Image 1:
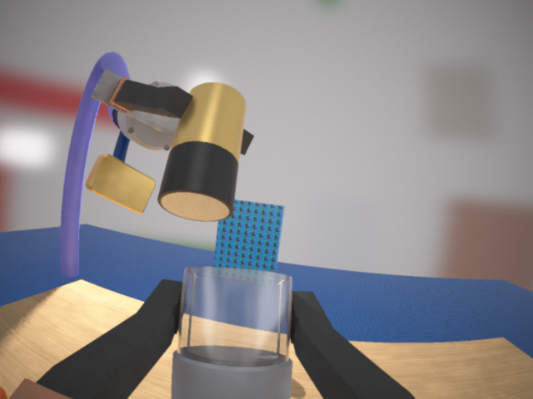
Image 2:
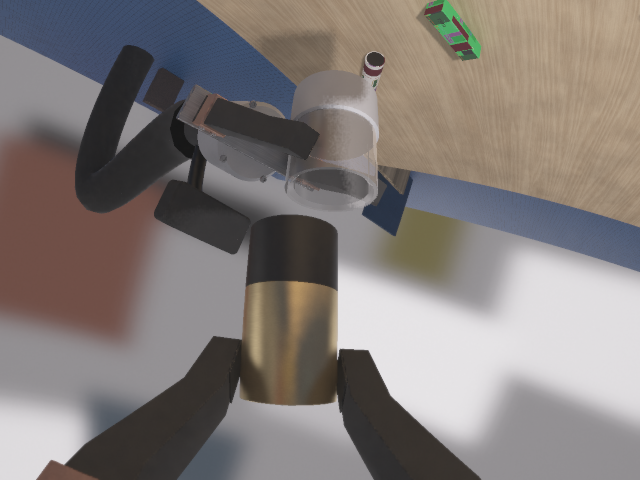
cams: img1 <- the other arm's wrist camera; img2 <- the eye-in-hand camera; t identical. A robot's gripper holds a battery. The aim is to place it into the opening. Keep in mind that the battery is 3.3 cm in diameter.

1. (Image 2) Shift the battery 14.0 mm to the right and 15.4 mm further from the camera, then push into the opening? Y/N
No. Swing the battery's rear end 2° to the left, pivoting on its tip. Then make that move, and slide it straight in.
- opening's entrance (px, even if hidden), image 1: (238, 275)
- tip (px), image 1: (194, 208)
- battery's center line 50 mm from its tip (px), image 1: (212, 119)
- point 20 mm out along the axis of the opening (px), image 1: (242, 227)
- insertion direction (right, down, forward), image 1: [-0.05, 0.92, -0.39]
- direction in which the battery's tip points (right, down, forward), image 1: [-0.05, 0.90, -0.43]
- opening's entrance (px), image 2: (331, 192)
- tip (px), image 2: (294, 232)
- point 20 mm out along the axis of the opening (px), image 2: (329, 233)
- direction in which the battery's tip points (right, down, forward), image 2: [0.02, -0.93, 0.37]
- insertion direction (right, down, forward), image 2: [0.06, -0.94, 0.34]
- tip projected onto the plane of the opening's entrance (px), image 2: (300, 172)
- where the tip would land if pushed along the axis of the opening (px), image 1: (186, 270)

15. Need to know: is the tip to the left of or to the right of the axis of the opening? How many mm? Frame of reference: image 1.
left, 20.6 mm

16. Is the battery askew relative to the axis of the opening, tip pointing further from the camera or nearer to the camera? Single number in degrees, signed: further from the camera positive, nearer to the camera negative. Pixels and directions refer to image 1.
-3

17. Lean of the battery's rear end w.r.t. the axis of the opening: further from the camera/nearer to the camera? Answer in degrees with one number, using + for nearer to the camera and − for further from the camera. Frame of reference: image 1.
-3
